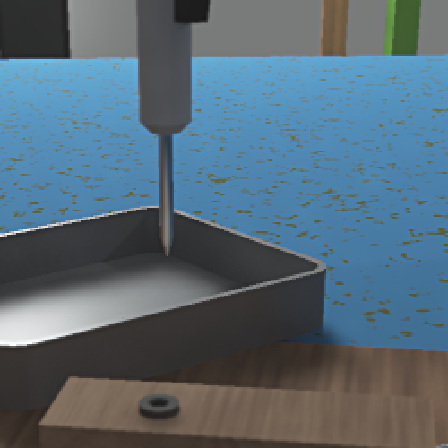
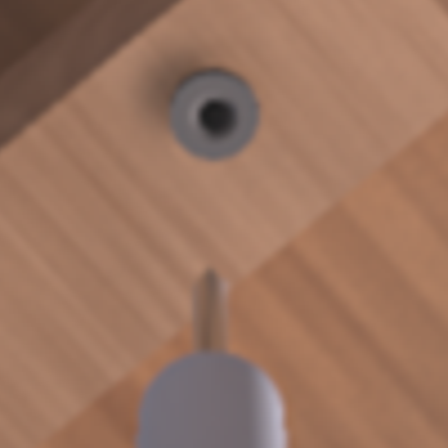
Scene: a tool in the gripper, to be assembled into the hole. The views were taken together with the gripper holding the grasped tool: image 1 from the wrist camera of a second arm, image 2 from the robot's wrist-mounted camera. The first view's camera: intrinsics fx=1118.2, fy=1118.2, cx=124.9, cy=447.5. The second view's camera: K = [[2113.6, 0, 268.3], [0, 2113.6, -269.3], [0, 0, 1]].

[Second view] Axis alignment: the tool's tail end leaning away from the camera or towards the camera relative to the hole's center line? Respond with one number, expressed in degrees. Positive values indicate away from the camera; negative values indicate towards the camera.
0.0

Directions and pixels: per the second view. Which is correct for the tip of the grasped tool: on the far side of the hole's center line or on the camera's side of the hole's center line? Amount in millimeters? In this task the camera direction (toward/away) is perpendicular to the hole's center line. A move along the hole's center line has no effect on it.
2.2 mm to the far side

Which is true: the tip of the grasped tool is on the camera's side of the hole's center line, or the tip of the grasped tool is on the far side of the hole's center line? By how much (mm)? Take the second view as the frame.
2.2 mm to the far side
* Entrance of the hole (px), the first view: [158, 402]
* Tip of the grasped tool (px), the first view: [167, 256]
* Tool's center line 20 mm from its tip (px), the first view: [165, 149]
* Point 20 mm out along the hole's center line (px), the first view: [157, 307]
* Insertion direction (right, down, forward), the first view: [0.03, 0.89, 0.45]
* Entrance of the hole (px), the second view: [214, 117]
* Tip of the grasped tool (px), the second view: [209, 269]
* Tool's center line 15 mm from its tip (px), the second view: [210, 353]
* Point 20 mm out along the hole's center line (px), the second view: [215, 196]
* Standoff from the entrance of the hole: 29.8 mm
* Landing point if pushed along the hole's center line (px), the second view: [208, 140]
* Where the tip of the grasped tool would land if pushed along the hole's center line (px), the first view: [169, 400]
